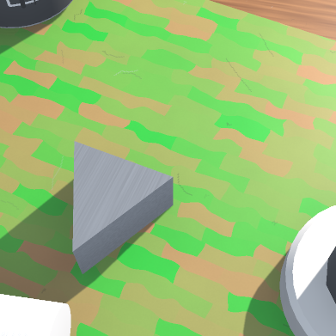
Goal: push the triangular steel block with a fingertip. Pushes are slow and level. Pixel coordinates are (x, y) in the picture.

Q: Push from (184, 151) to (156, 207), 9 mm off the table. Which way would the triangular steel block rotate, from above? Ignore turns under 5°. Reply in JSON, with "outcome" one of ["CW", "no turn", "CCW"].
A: {"outcome": "CW"}

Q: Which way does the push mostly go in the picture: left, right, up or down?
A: down
